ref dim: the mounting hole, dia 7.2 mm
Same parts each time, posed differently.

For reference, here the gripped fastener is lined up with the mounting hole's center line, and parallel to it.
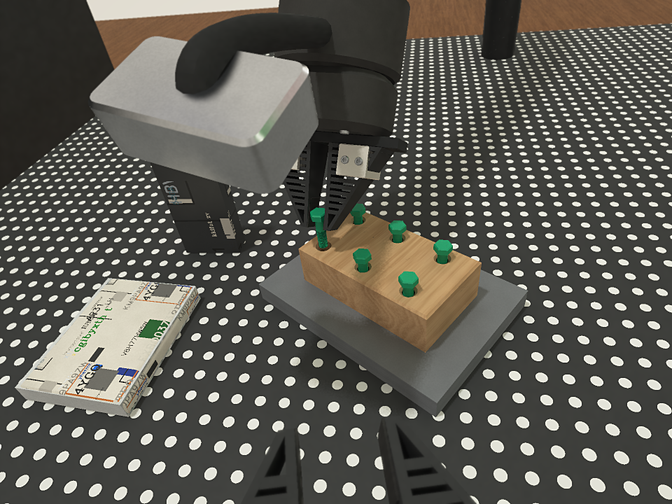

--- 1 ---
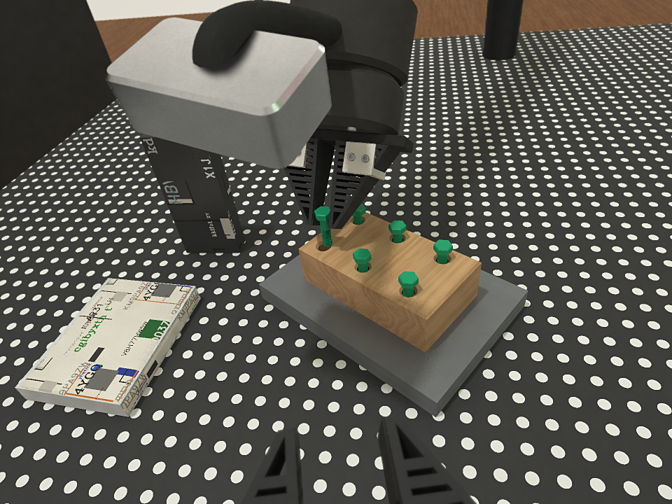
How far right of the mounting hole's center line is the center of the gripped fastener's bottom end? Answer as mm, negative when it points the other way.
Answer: 2.9

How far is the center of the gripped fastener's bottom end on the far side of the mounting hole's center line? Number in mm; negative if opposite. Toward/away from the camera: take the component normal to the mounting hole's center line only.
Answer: 0.4

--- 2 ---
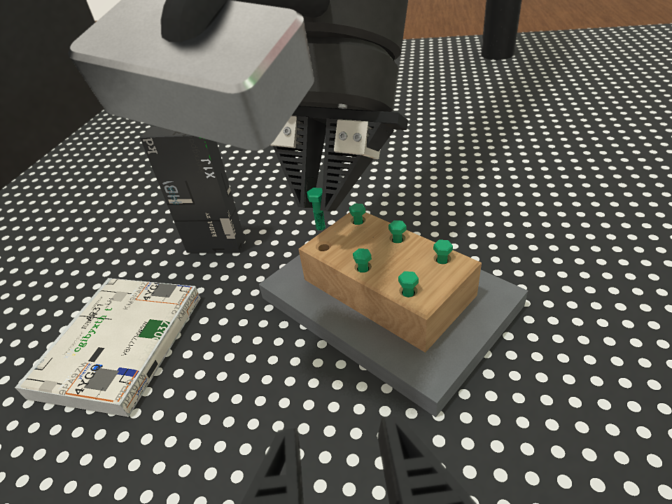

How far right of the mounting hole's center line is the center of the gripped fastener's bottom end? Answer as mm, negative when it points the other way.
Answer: 0.0

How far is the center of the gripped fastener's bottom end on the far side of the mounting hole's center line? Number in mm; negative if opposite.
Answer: 0.1

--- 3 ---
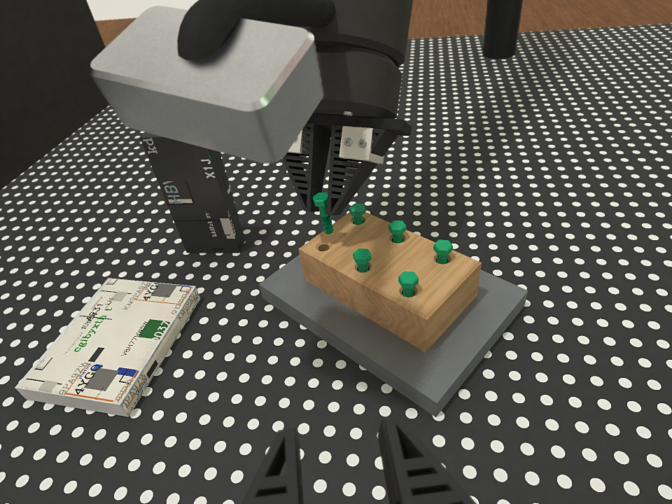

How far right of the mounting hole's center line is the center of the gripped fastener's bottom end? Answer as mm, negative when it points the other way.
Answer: 4.8

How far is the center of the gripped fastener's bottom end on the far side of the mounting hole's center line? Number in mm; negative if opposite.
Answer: 2.2

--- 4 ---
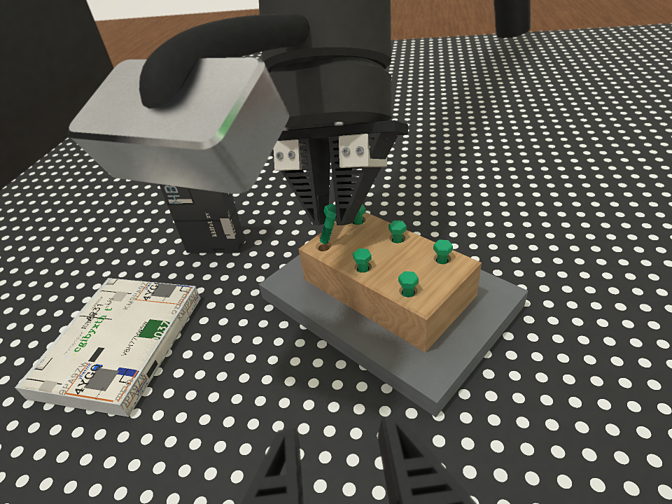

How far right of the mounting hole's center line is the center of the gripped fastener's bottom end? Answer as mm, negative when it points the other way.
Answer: 0.8

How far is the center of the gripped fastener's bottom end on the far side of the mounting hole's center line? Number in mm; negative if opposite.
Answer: 1.3

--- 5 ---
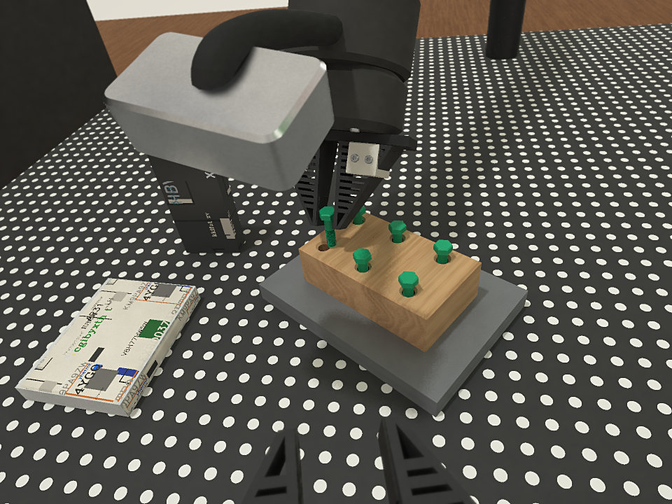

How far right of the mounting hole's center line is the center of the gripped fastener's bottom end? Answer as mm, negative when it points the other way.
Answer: 5.4

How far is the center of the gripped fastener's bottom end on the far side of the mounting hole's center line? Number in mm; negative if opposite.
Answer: -1.4

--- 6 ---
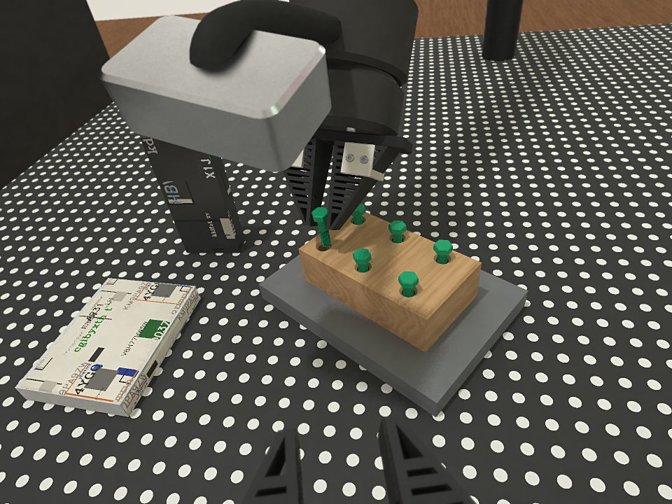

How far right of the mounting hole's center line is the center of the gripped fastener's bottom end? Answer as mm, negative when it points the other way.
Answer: 2.1

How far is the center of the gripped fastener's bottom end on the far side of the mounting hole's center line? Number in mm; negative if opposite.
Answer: -1.6

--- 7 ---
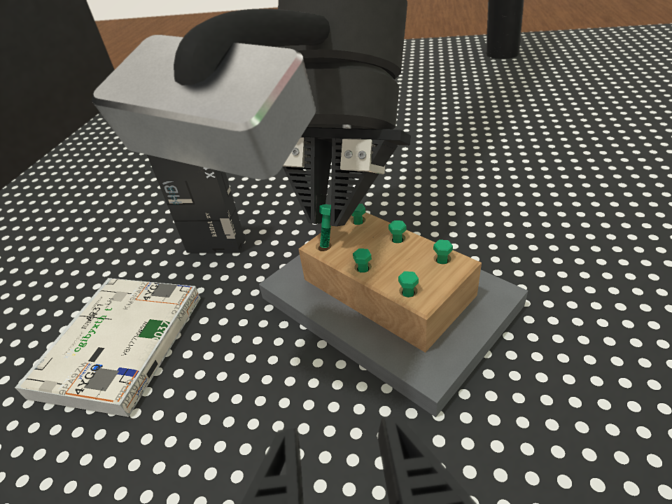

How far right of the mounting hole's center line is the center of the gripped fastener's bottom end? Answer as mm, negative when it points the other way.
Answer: 0.6

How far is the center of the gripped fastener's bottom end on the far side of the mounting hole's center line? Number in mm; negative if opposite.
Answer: -1.7
